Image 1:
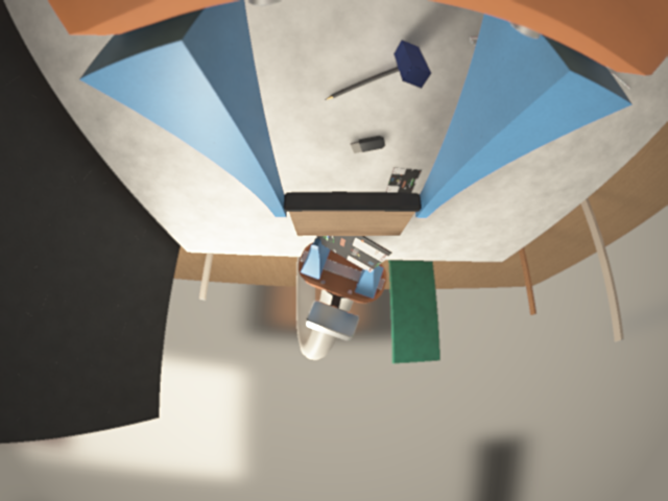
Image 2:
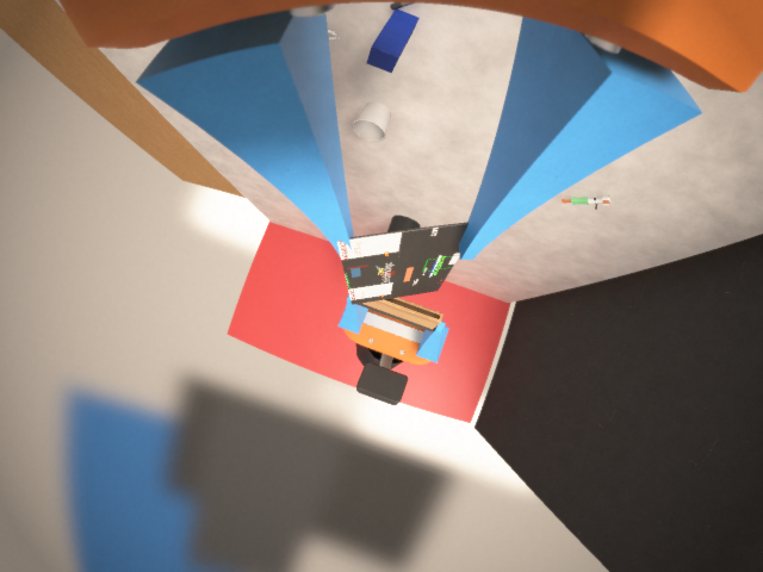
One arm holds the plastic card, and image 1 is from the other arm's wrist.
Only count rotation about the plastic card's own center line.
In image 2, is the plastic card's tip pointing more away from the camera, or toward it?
away
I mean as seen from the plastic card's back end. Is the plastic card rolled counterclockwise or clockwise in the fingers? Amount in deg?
counterclockwise, 10°
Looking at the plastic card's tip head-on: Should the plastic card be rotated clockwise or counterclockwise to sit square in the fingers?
counterclockwise
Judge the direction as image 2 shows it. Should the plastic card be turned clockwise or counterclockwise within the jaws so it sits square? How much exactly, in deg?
clockwise, 10°
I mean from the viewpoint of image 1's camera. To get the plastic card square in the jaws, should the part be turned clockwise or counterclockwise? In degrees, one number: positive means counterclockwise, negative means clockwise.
10
